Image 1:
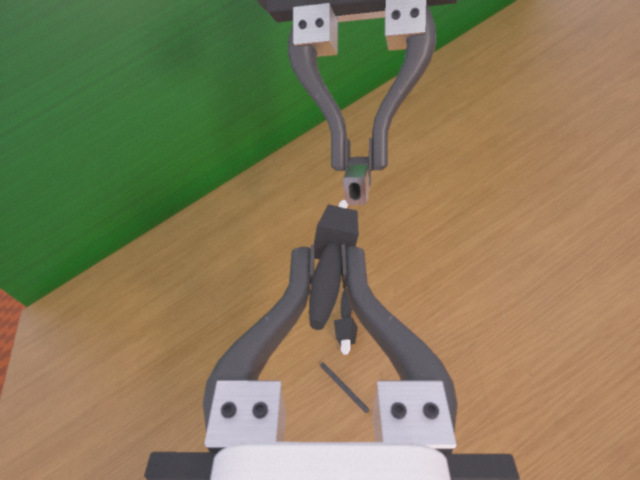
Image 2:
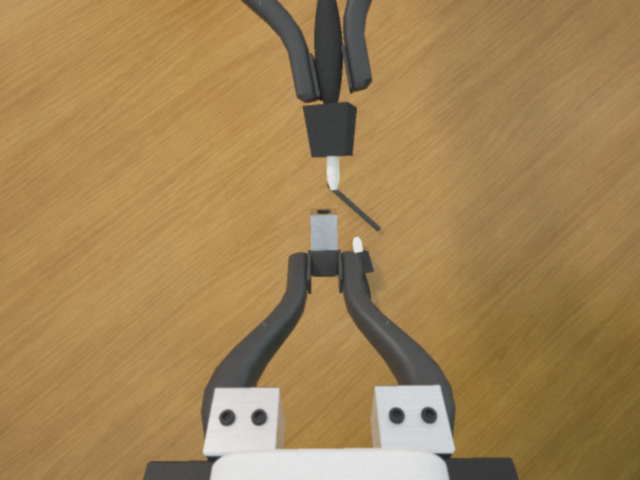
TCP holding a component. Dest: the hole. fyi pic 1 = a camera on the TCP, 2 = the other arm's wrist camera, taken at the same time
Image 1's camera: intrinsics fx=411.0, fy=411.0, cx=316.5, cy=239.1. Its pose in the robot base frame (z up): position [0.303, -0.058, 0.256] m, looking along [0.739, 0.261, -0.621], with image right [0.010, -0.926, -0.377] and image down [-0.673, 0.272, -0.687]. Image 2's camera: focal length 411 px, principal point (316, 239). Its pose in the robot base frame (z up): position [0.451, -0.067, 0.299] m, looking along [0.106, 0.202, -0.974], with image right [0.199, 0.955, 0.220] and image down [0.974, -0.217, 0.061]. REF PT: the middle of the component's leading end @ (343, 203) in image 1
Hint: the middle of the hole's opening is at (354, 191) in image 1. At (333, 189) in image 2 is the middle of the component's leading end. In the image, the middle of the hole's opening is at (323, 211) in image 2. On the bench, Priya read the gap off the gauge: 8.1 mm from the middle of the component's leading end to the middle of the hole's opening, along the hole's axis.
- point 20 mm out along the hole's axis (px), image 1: (348, 214)
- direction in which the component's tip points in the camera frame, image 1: [0.17, -0.63, 0.76]
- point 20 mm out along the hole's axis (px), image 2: (322, 158)
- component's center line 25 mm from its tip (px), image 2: (331, 121)
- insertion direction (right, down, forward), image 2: [0.02, 0.97, 0.25]
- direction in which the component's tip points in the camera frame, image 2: [0.05, 0.98, 0.18]
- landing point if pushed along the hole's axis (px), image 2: (334, 210)
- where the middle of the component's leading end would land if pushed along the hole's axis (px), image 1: (346, 194)

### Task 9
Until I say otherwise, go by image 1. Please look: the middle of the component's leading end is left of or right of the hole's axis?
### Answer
left

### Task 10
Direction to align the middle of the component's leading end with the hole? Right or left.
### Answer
right

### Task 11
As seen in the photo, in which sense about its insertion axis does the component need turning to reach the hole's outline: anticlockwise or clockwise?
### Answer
anticlockwise

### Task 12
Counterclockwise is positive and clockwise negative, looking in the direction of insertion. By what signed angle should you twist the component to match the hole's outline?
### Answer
+15.4°

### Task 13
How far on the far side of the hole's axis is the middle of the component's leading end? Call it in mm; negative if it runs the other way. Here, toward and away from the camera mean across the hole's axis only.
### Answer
2.9

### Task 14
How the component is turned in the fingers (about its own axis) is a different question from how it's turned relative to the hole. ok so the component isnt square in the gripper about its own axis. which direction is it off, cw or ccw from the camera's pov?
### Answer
cw

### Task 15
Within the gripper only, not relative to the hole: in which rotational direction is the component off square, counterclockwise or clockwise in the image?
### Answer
Clockwise

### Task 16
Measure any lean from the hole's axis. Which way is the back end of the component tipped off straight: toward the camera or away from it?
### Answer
The back end is tipped away from the camera.

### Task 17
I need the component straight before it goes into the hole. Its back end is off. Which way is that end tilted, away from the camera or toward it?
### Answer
Away from the camera.

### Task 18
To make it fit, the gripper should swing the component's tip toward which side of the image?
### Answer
Right
